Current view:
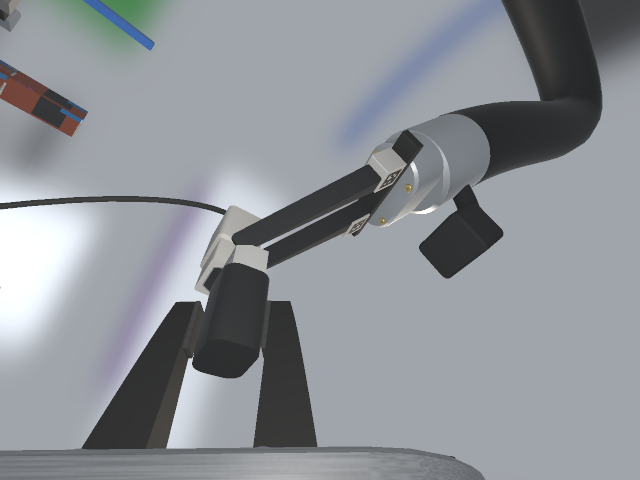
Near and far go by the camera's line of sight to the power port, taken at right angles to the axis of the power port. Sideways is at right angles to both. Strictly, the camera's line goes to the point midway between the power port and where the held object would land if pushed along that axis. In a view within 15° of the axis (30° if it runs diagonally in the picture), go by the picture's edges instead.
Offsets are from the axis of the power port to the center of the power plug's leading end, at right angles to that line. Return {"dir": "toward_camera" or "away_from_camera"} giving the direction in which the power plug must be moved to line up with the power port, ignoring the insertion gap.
{"dir": "away_from_camera"}

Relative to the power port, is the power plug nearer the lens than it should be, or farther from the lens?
Nearer

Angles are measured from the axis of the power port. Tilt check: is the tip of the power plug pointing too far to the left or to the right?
left

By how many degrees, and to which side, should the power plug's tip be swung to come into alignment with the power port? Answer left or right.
3.5 degrees, right

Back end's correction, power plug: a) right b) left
b

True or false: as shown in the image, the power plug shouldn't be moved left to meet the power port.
False

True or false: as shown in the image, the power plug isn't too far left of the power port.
True

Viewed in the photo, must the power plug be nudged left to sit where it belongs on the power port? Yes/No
Yes
